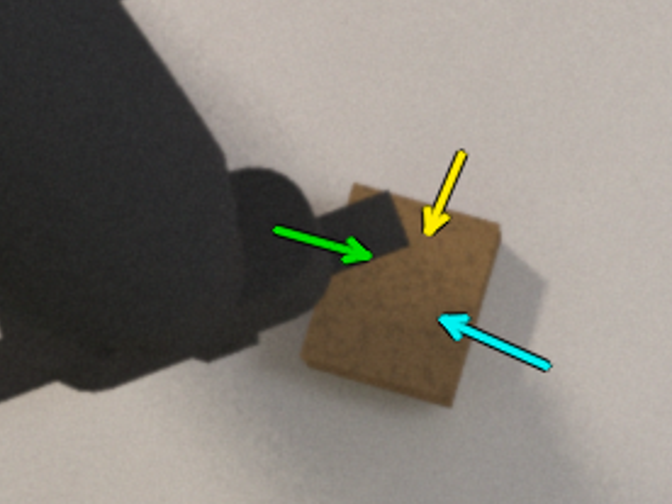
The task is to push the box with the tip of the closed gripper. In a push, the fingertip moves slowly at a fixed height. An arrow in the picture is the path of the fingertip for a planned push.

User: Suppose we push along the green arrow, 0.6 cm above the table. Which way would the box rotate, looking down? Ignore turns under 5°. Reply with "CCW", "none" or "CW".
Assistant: CW
